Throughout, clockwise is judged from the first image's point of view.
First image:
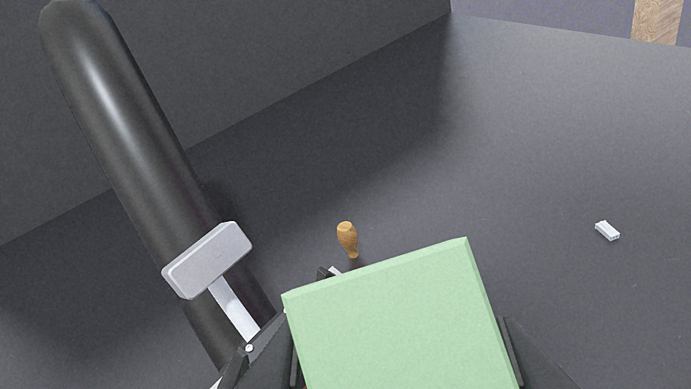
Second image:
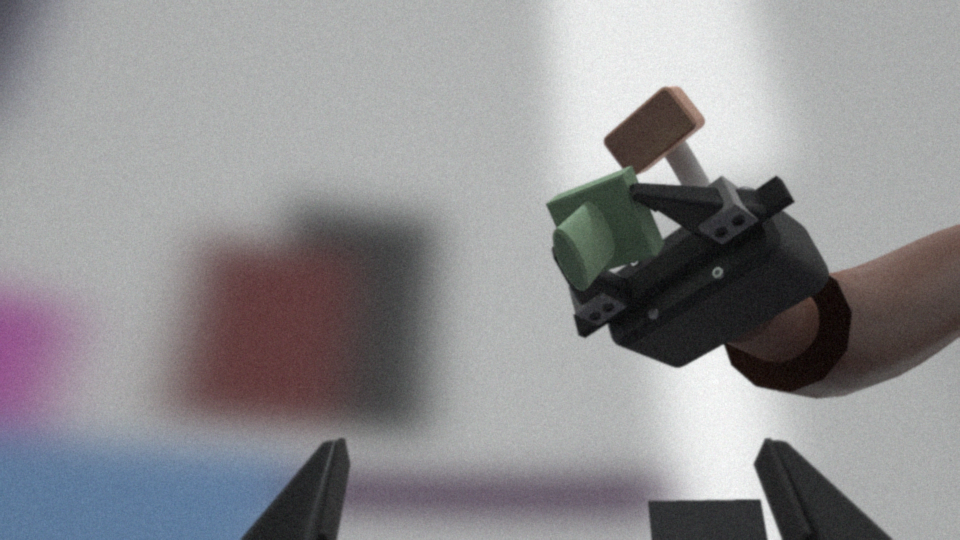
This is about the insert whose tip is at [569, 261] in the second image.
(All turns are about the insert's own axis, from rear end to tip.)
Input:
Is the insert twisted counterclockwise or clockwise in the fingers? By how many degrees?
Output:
counterclockwise, 17°
